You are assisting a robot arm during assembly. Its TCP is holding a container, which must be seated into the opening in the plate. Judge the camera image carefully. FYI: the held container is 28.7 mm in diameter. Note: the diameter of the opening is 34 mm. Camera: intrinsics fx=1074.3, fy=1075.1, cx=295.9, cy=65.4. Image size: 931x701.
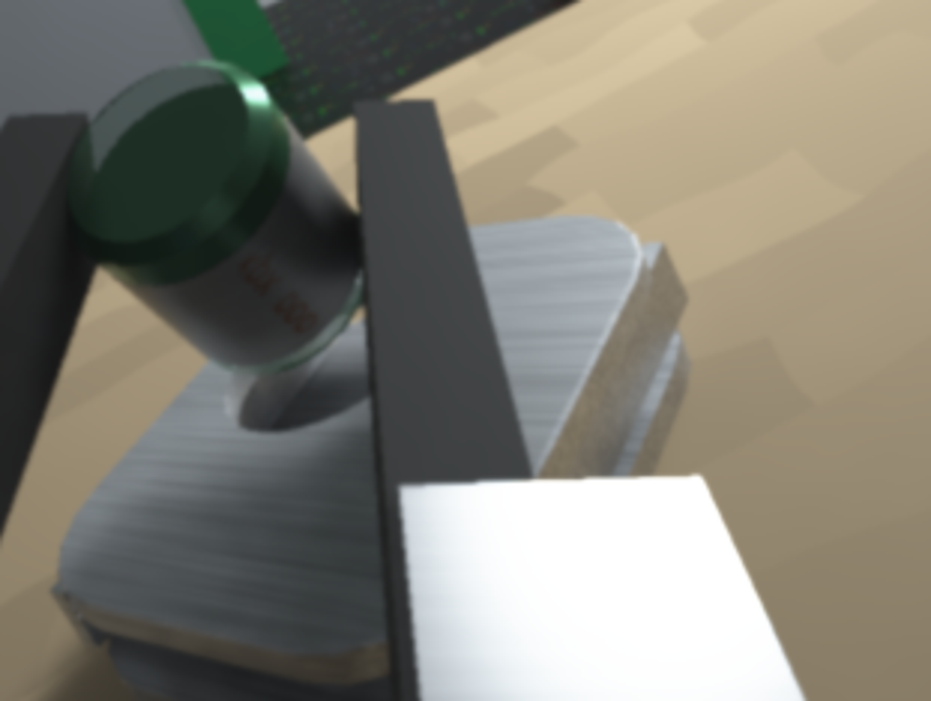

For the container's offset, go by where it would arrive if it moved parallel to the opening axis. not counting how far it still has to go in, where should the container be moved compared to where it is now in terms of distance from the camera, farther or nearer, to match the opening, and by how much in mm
farther, 2.9 mm
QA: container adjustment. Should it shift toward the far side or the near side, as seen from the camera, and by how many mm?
Far side, 2.9 mm
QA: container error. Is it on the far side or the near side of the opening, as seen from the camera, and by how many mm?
Near side, 2.9 mm
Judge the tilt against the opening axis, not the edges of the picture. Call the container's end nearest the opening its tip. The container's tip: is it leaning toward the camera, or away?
away
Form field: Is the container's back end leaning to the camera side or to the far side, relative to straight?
The back end leans 29.3° to the camera side.
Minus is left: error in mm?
-1.2 mm
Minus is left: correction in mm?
1.2 mm
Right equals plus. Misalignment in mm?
-1.2 mm
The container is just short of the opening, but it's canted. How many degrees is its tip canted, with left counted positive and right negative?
-8.7°
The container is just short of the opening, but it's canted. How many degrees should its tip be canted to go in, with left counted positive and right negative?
+8.7°
